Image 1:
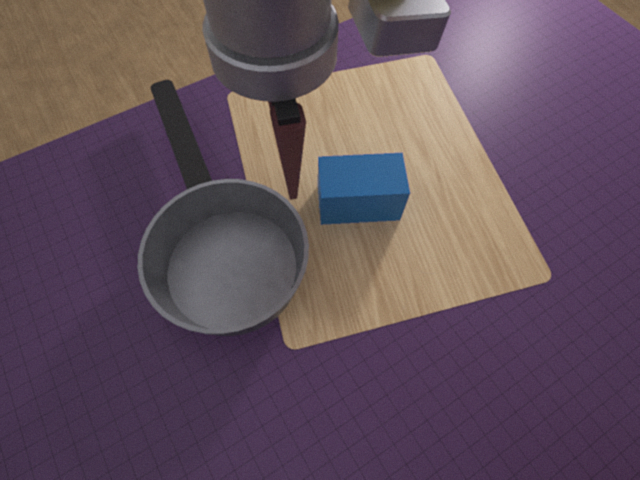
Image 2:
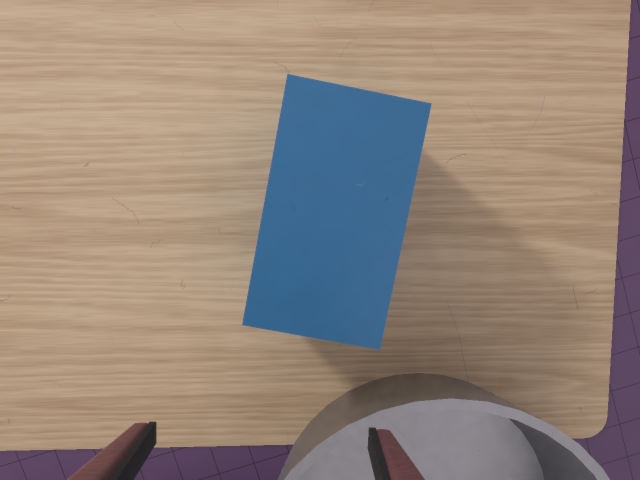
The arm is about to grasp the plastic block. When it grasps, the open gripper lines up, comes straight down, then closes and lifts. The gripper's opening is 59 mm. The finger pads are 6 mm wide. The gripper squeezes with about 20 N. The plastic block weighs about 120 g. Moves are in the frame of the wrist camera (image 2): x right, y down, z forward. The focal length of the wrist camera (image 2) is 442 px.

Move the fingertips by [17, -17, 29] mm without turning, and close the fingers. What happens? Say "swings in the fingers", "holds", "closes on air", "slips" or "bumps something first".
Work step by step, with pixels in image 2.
Open fingertips: [237, 345] and [407, 350]
Their height above the table: 25 mm
Way in: clear.
Between the pads: nothing. They close 4 mm to the side of it.
Answer: closes on air
